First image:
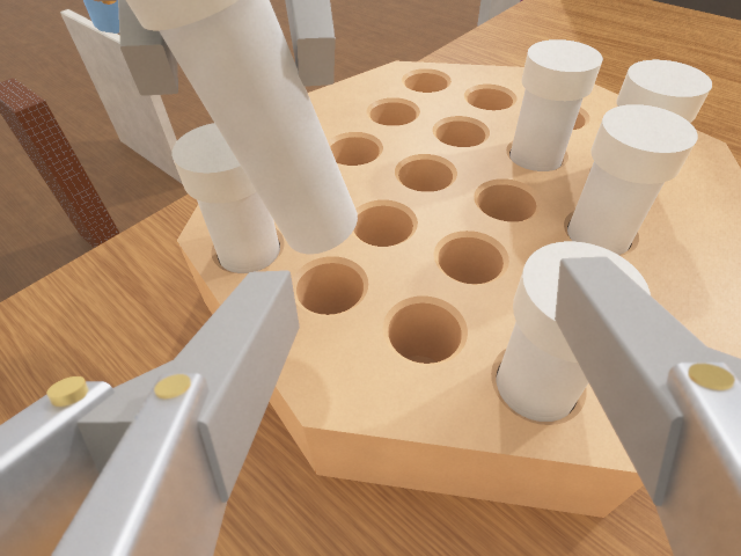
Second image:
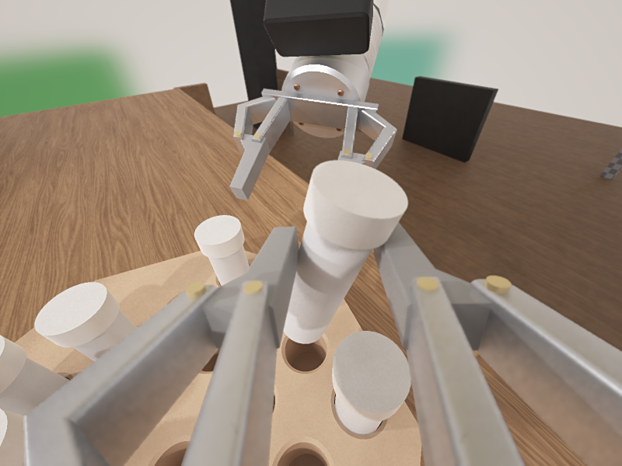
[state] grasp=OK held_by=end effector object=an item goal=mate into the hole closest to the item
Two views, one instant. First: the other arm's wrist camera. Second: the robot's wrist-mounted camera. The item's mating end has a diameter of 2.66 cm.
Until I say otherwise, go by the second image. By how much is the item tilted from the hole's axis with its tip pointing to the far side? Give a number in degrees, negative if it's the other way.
3
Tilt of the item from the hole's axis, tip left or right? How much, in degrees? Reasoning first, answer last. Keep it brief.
Tip at (303, 320)
50 mm back along its center line: (326, 266)
If it were straight, that would be at (296, 262)
The difference has a component of 28.6 px right
At about 2.3 px/mm, that's 28.6 / 2.3 = 12.4 mm
Its upper end leans asin(12.4 / 50) = 14° that way, so its tip points left
Answer: 14 deg left
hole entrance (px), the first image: (329, 284)
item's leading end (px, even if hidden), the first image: (322, 227)
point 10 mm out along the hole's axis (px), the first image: (327, 267)
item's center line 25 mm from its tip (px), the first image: (294, 172)
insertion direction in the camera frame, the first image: [0.02, 0.66, 0.75]
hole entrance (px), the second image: (305, 347)
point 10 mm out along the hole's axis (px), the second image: (304, 340)
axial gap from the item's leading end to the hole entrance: 32.4 mm
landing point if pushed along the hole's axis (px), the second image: (305, 346)
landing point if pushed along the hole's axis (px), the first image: (329, 286)
